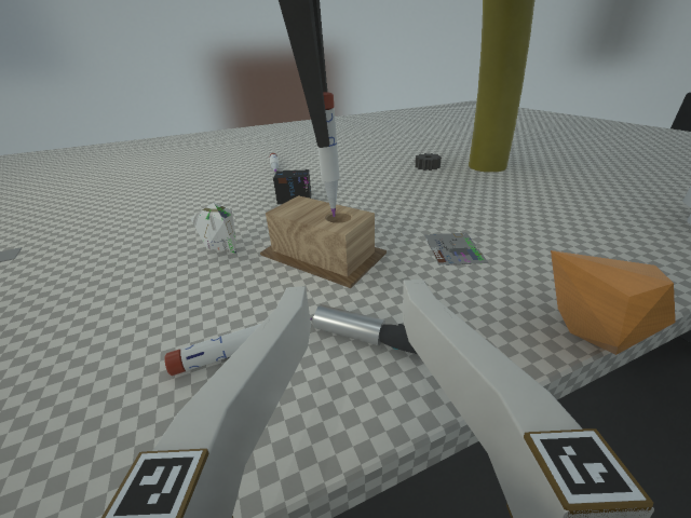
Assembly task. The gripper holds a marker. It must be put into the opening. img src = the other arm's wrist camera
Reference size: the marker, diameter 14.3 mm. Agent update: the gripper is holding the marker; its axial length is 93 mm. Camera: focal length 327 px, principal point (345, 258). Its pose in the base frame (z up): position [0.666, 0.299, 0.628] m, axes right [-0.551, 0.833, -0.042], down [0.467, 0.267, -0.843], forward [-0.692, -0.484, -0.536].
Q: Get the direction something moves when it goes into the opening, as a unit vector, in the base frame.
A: [0.00, 0.00, -1.00]
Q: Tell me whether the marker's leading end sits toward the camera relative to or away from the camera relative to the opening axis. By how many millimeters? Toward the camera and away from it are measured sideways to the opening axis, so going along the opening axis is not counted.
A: Toward, 8.6 mm
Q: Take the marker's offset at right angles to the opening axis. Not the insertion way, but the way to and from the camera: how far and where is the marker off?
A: 8.6 mm too close to the camera
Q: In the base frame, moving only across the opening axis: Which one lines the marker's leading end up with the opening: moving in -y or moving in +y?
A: -y
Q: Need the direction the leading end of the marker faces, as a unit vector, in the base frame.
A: [-0.04, 0.00, -1.00]
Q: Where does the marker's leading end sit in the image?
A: (334, 216)
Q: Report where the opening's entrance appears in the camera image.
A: (339, 216)
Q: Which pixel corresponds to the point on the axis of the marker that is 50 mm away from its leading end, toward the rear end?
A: (328, 156)
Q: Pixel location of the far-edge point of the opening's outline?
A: (338, 211)
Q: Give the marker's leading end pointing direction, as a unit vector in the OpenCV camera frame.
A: [0.06, 0.82, 0.56]
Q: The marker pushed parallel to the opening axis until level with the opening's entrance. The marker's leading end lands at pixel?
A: (334, 221)
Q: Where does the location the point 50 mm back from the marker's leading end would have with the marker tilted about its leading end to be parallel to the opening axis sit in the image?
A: (330, 156)
